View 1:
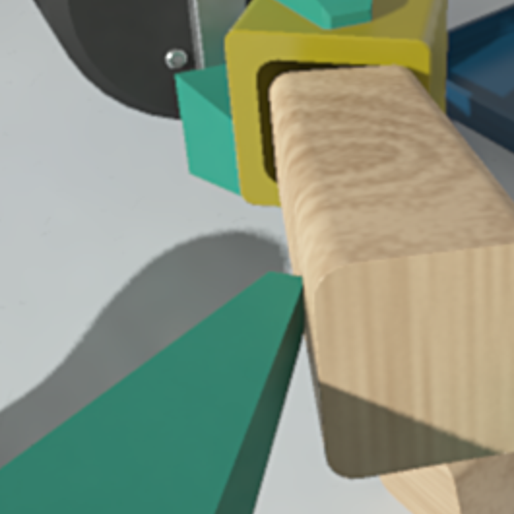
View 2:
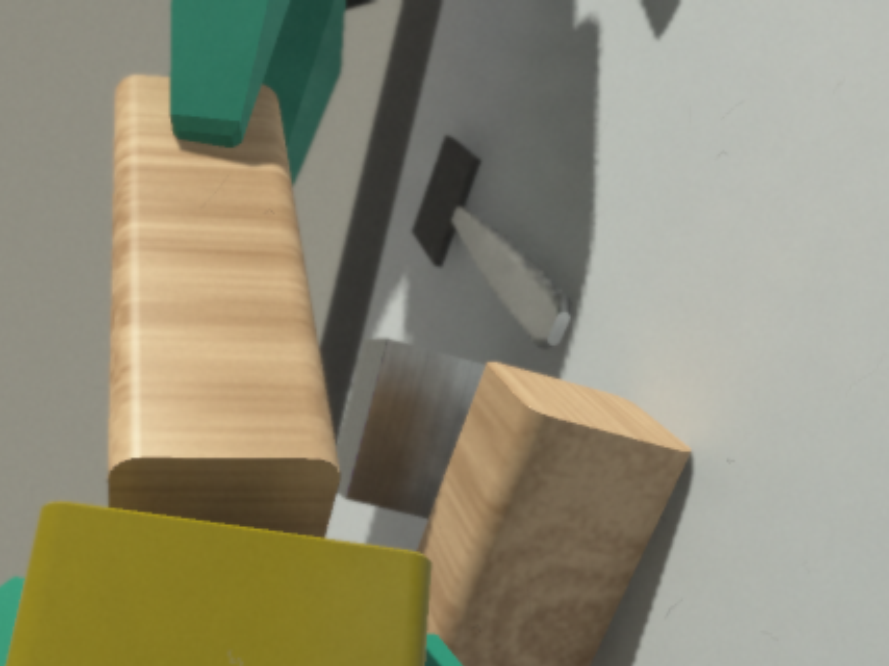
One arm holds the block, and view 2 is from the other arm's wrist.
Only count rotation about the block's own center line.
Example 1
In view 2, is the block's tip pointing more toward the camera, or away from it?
Toward
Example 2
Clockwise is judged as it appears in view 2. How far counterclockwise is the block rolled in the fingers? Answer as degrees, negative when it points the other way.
-9
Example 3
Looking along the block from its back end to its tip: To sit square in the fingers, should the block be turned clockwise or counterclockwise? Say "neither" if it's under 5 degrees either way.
Clockwise
